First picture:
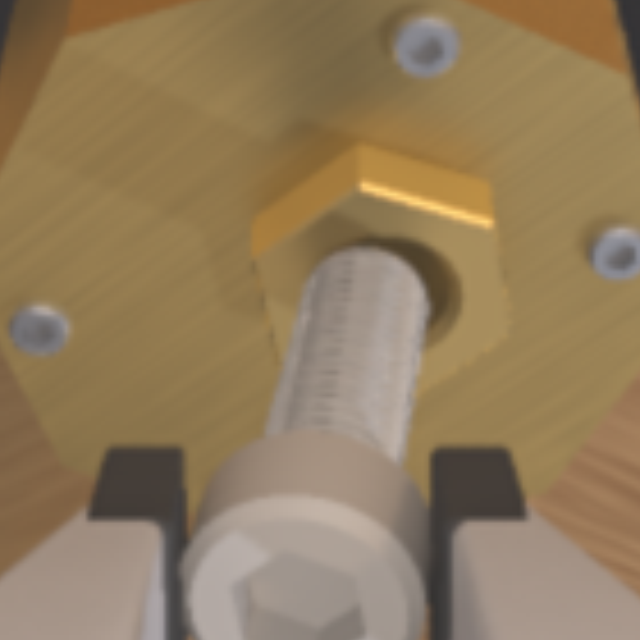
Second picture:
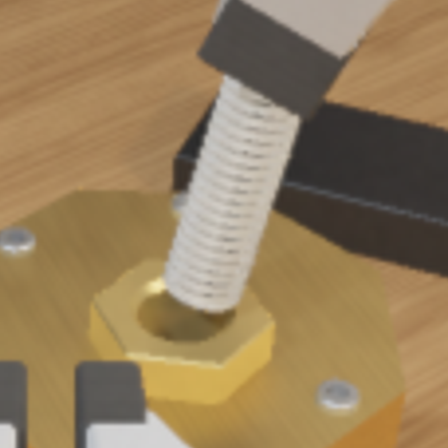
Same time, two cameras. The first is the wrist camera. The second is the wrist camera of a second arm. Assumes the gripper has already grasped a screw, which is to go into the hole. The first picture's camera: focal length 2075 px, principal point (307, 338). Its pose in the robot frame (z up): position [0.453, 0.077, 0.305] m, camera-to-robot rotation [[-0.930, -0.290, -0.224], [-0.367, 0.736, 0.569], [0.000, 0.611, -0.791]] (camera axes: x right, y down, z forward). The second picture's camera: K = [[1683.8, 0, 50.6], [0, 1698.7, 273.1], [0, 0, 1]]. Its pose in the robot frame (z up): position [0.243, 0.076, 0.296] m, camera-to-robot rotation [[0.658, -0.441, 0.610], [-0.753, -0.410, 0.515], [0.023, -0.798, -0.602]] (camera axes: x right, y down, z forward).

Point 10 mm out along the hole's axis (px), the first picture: (386, 363)
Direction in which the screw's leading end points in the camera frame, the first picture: [0.12, -0.47, 0.87]
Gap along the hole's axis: 3.0 mm
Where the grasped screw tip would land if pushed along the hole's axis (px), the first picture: (364, 282)
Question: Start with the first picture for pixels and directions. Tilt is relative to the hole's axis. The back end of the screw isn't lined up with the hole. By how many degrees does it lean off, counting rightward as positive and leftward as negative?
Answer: -7°
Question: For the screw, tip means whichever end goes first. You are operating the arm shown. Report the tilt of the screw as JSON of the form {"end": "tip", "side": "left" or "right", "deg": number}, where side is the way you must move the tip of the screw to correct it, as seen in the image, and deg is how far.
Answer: {"end": "tip", "side": "left", "deg": 7}
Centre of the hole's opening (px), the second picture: (182, 309)
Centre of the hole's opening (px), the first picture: (383, 299)
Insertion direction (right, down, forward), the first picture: [0.00, -0.61, 0.79]
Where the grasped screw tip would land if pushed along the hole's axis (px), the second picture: (199, 305)
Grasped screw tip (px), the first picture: (365, 301)
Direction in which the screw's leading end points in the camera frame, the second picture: [-0.22, 0.82, 0.54]
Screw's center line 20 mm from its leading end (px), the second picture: (238, 170)
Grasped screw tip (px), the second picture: (201, 288)
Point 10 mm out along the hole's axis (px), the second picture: (187, 253)
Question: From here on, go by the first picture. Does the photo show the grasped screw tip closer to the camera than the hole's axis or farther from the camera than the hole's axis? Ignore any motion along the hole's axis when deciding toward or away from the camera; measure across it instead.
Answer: Closer
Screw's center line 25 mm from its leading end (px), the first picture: (336, 436)
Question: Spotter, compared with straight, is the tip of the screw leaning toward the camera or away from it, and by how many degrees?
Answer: Away from the camera, 10°
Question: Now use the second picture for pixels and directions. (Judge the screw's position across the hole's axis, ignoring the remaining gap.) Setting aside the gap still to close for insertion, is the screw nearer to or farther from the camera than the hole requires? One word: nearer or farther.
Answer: farther
